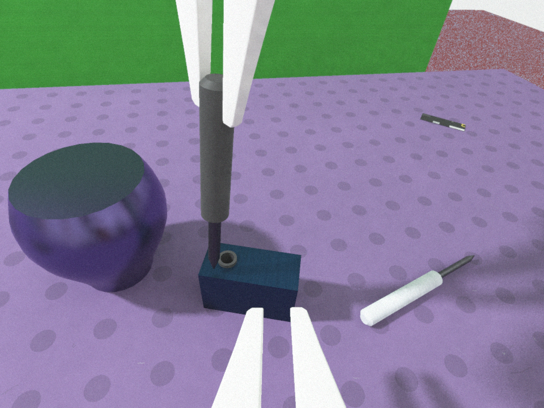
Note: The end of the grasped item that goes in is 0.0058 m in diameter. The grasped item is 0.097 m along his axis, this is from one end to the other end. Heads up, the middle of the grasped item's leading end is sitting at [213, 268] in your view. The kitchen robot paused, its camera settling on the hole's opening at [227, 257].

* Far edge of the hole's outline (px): [226, 252]
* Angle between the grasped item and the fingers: 0.0°
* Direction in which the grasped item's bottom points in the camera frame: [-0.13, 0.77, 0.63]
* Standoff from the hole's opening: 1 mm
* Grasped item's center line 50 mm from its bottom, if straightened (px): [205, 196]
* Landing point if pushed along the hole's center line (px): [213, 269]
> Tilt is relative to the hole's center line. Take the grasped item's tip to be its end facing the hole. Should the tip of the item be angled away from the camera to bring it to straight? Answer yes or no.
yes
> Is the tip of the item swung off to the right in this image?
No.
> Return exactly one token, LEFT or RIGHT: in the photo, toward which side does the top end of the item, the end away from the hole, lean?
RIGHT
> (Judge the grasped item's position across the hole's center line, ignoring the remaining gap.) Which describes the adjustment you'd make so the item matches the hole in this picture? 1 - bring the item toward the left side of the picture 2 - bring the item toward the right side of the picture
2
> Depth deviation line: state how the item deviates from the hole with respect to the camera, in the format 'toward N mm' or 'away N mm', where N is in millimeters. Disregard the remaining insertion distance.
toward 7 mm
